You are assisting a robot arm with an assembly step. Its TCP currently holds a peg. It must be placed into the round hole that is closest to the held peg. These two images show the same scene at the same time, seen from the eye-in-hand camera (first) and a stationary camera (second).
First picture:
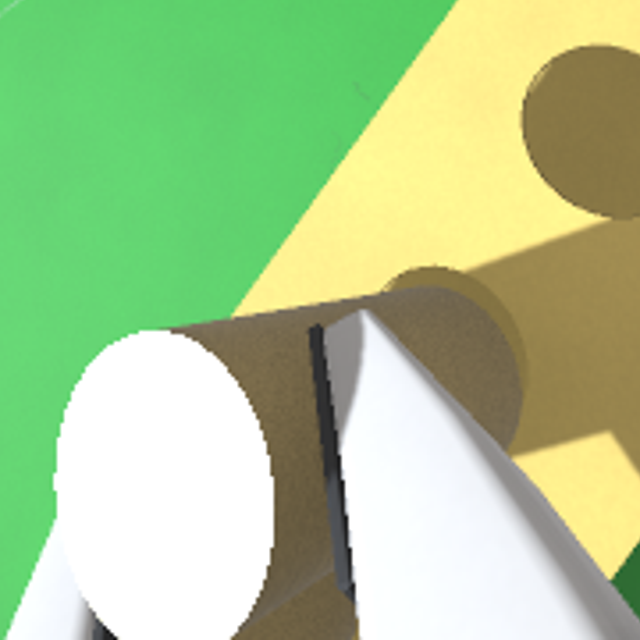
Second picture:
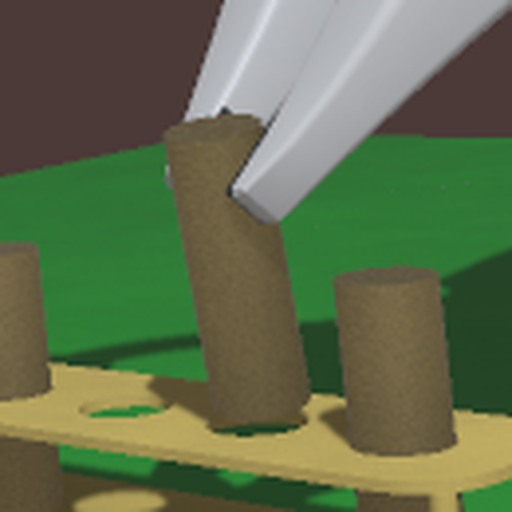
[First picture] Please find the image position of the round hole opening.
(442, 356)
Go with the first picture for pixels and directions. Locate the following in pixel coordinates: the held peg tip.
(439, 377)
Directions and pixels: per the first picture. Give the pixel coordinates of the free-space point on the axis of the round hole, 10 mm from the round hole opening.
(423, 375)
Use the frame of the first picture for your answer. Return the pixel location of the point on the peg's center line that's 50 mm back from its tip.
(197, 469)
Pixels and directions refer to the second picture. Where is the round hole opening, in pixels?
(256, 423)
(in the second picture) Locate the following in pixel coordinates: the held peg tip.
(261, 401)
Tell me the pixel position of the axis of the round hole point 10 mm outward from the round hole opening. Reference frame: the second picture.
(251, 372)
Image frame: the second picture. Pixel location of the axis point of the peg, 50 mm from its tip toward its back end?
(216, 153)
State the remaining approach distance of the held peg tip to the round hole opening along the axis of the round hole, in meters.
0.0041 m
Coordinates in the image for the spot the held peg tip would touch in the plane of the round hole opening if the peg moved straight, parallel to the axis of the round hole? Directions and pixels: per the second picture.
(263, 423)
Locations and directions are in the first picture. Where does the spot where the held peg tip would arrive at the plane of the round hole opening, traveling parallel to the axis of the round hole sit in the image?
(446, 369)
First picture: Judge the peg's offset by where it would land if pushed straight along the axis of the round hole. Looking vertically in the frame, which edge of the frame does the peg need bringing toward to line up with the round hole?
The top edge
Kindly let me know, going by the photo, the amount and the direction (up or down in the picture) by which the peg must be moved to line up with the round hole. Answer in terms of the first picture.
Up, 1.4 mm
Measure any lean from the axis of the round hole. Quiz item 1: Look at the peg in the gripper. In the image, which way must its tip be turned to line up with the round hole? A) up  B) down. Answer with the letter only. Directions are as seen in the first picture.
A
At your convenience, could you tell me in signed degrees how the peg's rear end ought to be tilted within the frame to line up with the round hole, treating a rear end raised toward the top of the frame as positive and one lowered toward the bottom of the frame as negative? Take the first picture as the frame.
-4°
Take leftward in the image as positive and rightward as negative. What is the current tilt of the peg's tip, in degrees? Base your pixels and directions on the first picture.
-8°
